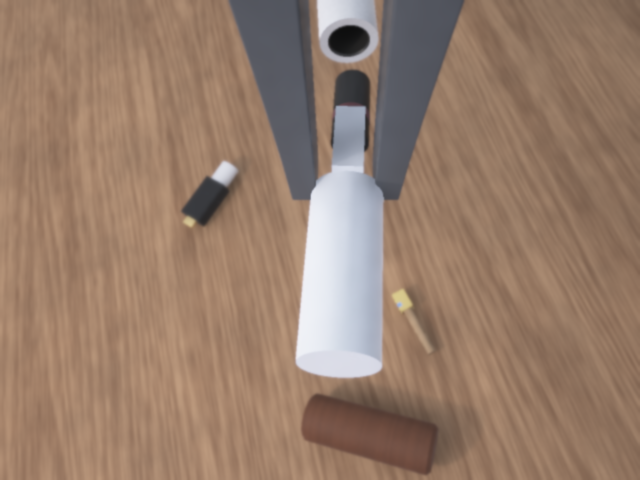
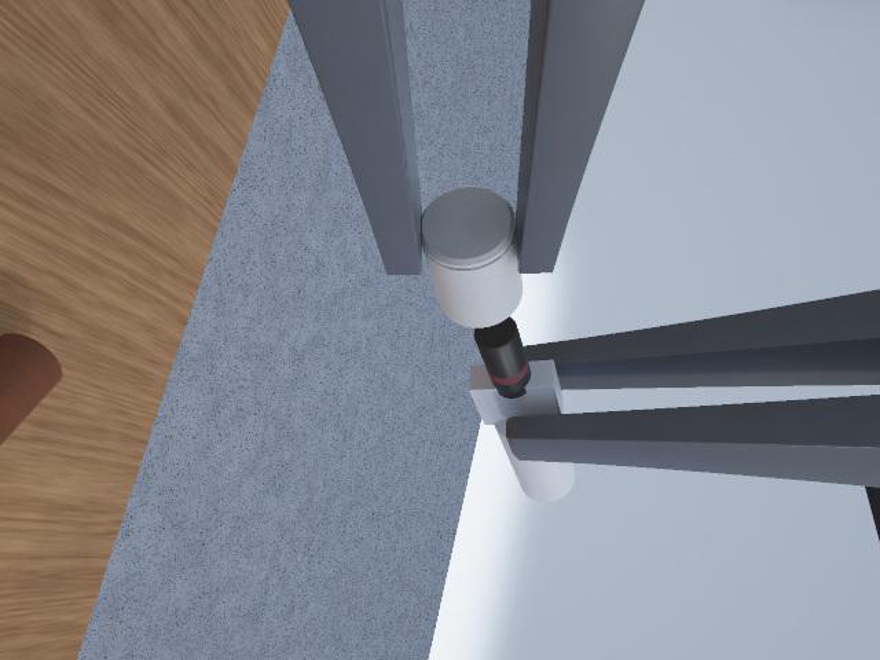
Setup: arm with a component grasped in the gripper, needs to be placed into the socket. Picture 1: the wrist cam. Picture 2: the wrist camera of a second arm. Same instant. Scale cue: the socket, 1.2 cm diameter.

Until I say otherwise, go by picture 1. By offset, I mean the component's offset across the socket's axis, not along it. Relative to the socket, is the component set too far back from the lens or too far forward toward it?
Too far forward toward the lens, 1.6 mm.
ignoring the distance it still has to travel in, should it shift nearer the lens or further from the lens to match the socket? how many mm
further from the lens, 1.6 mm
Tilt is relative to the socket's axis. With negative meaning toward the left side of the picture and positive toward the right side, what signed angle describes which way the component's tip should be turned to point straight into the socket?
-5°
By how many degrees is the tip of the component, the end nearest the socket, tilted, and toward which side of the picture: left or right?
5° to the right
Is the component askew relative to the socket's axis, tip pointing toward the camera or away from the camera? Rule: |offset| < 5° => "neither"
away
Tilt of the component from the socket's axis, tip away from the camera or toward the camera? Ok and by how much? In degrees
away, 7°
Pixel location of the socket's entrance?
(348, 41)
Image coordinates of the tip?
(352, 82)
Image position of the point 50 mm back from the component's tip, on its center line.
(345, 226)
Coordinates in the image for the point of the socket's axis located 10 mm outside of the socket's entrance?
(351, 66)
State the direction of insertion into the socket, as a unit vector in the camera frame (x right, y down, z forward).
[-0.05, -0.91, 0.41]
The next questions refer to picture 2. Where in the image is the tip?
(495, 330)
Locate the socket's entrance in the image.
(480, 290)
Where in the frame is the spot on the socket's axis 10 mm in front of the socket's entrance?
(484, 314)
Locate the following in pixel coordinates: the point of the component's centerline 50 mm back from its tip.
(529, 427)
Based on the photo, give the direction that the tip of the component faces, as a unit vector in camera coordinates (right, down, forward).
[-0.25, -0.56, -0.79]
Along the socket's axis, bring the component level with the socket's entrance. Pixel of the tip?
(487, 290)
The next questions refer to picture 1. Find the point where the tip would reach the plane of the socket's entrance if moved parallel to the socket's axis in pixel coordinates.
(349, 37)
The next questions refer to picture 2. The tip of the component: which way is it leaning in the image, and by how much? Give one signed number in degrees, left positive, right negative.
5°
